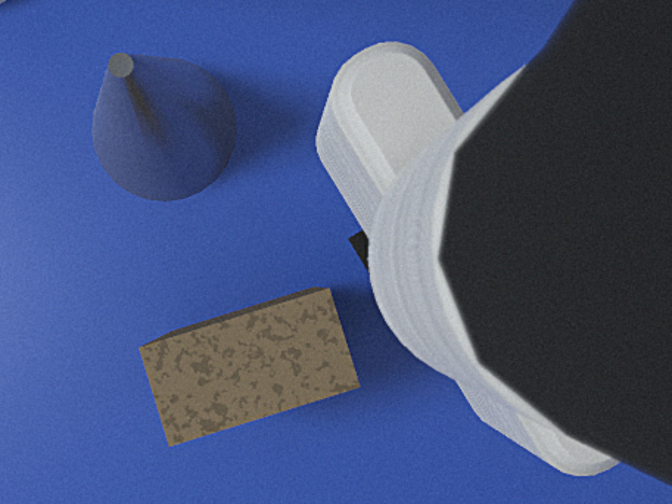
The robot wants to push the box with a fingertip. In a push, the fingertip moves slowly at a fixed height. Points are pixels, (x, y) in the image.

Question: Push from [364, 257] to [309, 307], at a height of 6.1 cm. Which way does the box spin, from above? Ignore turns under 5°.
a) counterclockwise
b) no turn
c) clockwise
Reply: b
